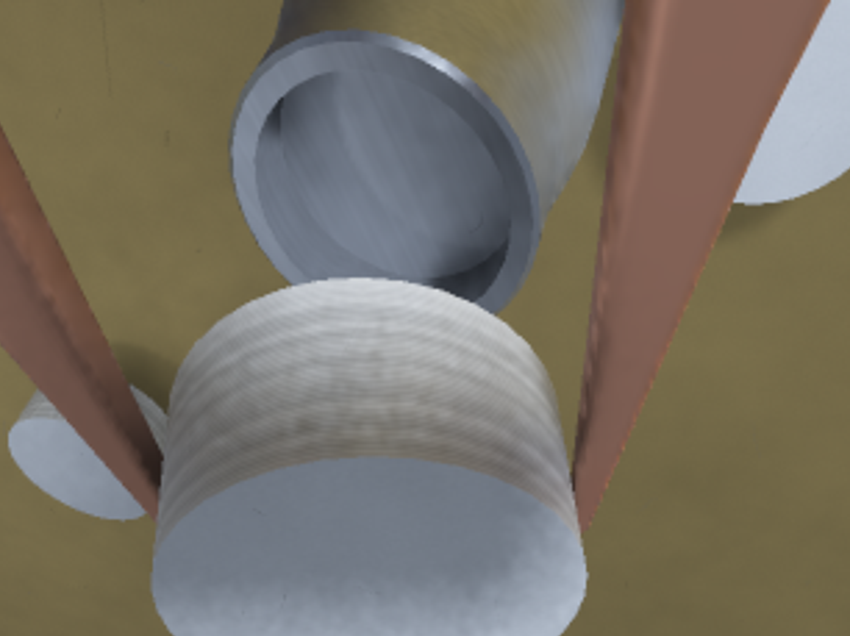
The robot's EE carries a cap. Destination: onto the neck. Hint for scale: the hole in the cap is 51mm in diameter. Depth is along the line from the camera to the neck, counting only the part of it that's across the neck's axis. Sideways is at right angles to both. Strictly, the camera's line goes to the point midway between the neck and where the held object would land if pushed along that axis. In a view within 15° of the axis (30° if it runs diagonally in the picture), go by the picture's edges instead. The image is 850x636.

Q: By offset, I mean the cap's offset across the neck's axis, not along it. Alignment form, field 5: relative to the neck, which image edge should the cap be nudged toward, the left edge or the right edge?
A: Left edge

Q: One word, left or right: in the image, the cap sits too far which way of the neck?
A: right

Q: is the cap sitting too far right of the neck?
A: yes

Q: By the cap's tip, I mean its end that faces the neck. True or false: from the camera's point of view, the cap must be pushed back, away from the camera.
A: False

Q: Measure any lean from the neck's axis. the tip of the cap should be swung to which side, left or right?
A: right

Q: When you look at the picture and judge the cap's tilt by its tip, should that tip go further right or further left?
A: The tip should go further right.

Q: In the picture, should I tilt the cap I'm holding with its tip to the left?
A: No
